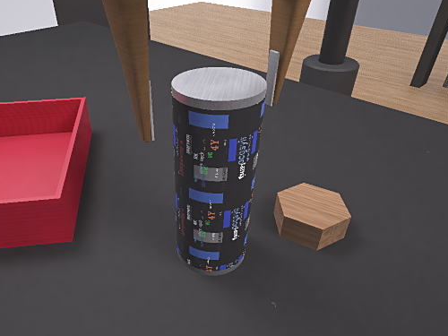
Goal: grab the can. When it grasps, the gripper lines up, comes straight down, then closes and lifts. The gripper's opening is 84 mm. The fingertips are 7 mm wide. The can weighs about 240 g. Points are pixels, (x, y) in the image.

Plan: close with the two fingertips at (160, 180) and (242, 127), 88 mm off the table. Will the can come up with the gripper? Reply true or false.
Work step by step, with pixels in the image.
Way in: clear.
The fingers overlap it by 46 mm from their tips.
Width at the pads: 52 mm
Once gripped, the pads press on it about 5° from head-on.
Weight: about 240 g
Center of mass: (213, 179), 5 mm horizontally from the middle of where it's gripped
The pads can hold that.
Answer: true
